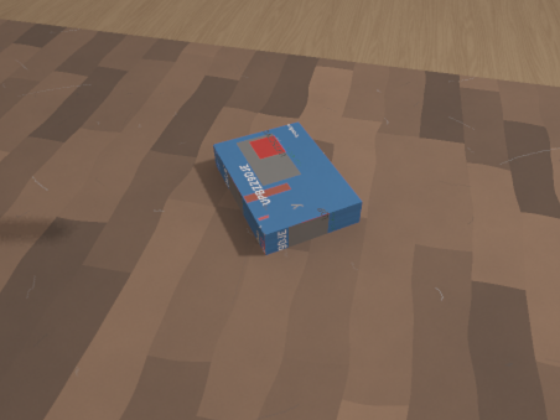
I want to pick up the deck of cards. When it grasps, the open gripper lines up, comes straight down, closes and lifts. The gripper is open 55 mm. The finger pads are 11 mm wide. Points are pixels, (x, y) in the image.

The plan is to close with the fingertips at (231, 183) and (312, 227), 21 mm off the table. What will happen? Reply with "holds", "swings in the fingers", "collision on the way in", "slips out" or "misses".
misses
